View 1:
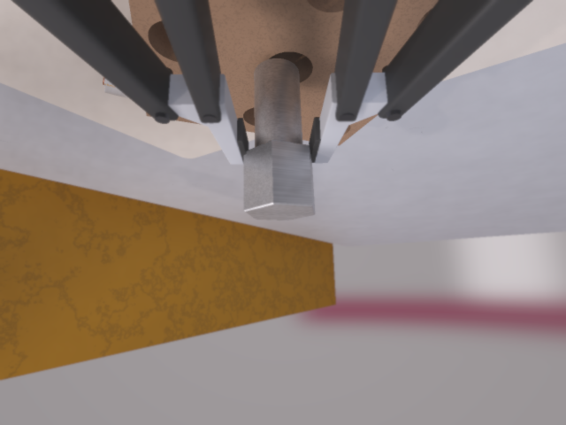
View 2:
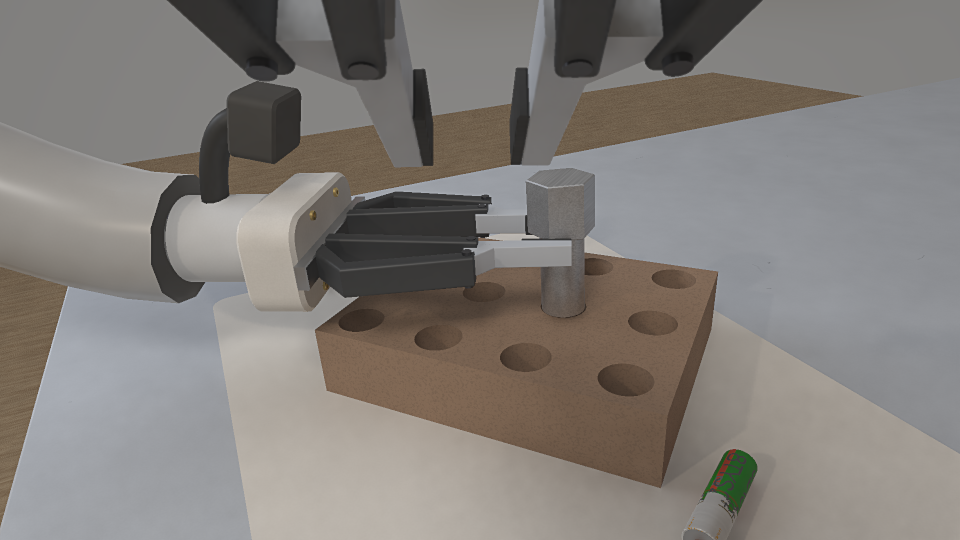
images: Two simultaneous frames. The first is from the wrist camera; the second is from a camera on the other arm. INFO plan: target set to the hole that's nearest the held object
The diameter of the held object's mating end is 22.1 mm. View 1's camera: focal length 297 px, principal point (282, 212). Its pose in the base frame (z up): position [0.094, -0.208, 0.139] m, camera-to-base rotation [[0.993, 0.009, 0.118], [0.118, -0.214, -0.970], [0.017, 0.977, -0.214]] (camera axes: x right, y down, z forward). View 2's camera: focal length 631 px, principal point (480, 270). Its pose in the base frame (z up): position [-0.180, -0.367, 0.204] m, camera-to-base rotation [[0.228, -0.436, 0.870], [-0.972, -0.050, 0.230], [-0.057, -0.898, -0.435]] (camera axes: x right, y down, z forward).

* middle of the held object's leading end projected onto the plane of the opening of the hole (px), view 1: (276, 69)
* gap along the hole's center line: 2.9 mm
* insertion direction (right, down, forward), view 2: [0.06, 0.90, 0.44]
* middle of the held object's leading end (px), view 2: (563, 306)
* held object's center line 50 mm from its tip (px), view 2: (561, 216)
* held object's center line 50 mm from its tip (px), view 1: (279, 170)
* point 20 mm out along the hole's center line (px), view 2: (563, 272)
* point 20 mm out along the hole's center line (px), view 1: (289, 106)

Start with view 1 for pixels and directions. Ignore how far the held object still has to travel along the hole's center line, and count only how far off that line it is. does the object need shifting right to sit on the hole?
yes
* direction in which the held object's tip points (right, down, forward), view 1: [-0.03, -0.97, 0.23]
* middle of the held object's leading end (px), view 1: (276, 75)
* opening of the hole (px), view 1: (288, 69)
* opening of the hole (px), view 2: (563, 306)

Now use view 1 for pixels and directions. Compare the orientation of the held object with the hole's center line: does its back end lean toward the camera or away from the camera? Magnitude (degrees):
toward, 1°
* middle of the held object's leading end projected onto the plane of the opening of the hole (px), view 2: (563, 311)
